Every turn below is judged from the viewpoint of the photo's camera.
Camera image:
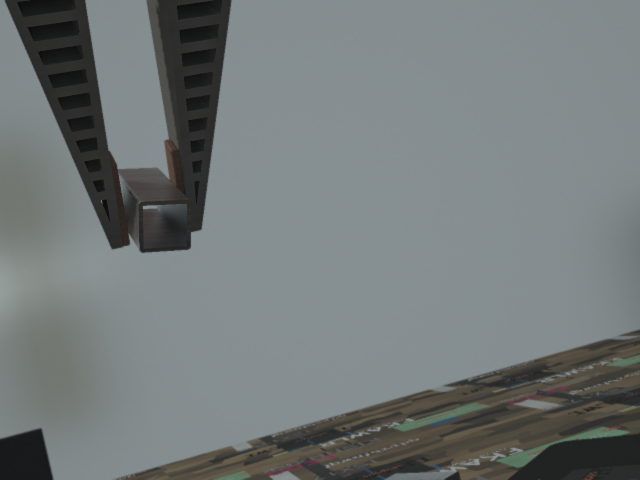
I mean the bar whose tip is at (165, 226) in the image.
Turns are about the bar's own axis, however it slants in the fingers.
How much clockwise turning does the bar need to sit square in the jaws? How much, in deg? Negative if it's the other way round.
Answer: -9

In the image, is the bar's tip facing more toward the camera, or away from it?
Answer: Toward
